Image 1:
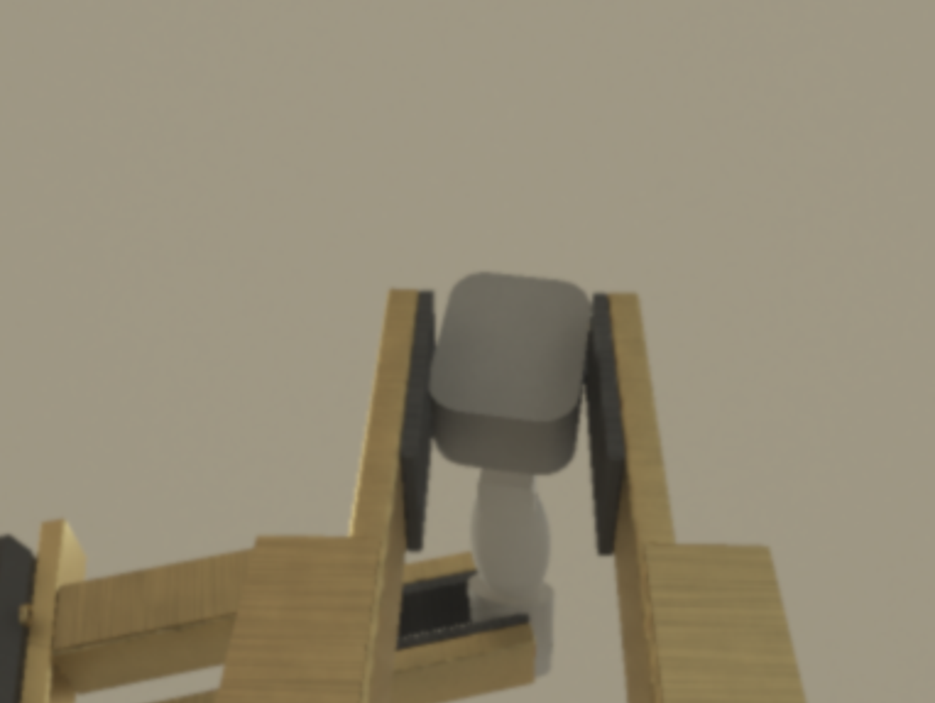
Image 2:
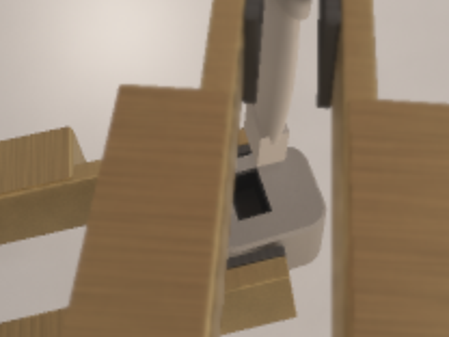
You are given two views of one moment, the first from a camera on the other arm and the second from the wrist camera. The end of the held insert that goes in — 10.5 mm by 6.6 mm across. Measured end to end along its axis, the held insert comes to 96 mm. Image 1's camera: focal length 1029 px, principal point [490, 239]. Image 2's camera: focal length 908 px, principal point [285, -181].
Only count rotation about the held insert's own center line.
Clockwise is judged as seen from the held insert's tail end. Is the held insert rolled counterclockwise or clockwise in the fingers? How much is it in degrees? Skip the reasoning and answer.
21° counterclockwise
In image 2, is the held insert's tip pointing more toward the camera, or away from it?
away
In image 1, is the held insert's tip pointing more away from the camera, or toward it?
toward
